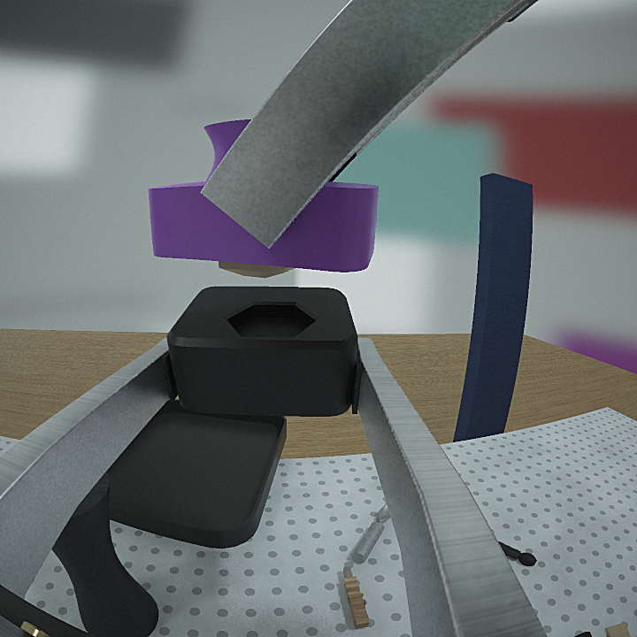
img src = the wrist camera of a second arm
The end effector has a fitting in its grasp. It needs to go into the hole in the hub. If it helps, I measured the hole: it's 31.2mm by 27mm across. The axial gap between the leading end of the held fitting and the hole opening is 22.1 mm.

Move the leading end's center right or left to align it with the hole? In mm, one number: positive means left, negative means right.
-2.4
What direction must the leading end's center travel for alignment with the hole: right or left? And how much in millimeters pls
Right, 2.4 mm
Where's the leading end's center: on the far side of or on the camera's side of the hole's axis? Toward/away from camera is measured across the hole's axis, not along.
Camera's side
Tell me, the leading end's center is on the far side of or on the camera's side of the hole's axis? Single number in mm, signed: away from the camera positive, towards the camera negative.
-18.0
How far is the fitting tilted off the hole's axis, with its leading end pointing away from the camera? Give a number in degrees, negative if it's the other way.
0
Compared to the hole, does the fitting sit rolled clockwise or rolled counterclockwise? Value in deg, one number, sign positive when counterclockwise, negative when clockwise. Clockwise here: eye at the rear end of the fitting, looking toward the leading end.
-16
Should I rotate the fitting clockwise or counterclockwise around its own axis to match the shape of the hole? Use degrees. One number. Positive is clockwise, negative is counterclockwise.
-16
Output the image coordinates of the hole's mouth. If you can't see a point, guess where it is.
(271, 317)
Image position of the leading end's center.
(262, 271)
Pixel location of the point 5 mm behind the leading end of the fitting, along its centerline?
(261, 253)
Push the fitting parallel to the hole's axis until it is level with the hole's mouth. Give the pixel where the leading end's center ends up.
(264, 342)
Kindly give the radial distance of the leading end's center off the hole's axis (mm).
18.2 mm
